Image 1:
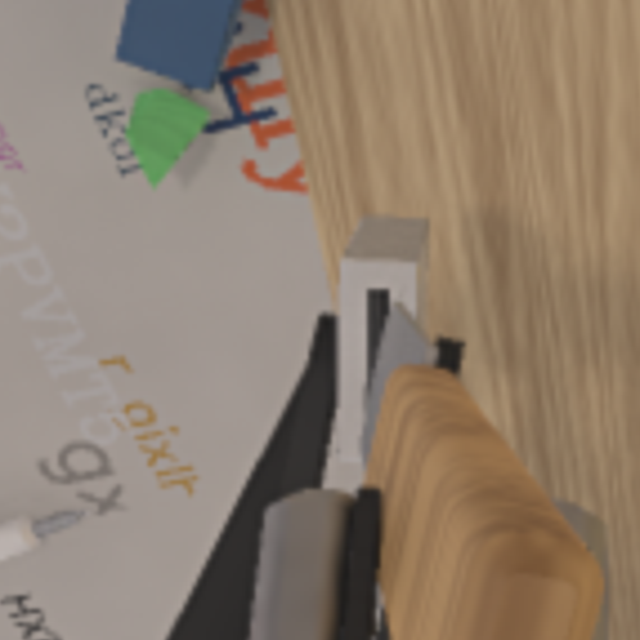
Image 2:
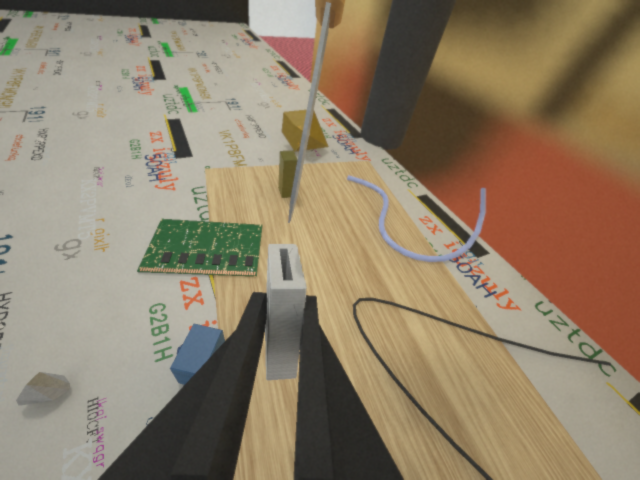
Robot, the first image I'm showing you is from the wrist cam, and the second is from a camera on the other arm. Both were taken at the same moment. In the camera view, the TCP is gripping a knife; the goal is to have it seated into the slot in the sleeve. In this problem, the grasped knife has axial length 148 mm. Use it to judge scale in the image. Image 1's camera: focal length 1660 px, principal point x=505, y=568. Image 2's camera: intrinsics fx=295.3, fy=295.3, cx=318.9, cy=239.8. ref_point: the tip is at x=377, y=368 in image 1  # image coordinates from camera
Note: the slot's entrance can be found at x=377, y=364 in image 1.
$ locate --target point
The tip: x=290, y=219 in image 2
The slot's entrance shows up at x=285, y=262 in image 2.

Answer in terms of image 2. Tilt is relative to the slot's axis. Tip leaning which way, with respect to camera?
Toward the camera.

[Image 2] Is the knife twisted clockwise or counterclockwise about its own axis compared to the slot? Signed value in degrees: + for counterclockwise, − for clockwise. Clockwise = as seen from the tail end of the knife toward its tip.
-11

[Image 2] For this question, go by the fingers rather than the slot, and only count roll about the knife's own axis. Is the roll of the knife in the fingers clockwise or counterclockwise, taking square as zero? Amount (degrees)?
clockwise, 11°

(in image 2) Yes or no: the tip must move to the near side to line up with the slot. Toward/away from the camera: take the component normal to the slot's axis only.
yes

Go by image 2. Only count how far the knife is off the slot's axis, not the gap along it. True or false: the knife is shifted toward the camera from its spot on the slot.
False

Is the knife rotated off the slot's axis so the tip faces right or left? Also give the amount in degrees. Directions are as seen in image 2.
left, 6°
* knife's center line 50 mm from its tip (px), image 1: x=401, y=424
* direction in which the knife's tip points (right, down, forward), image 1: [-0.13, -0.25, 0.96]
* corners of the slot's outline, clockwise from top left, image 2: x=279, y=248, x=287, y=248, x=293, y=280, x=283, y=280
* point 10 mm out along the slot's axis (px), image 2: x=287, y=239
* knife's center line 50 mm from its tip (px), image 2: x=318, y=68
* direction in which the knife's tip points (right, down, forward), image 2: [-0.21, 0.93, 0.30]
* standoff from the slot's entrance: 16.5 mm
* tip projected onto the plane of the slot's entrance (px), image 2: x=287, y=258
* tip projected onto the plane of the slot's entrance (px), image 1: x=384, y=343

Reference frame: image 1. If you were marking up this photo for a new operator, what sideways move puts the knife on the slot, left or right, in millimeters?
Left, 1.1 mm
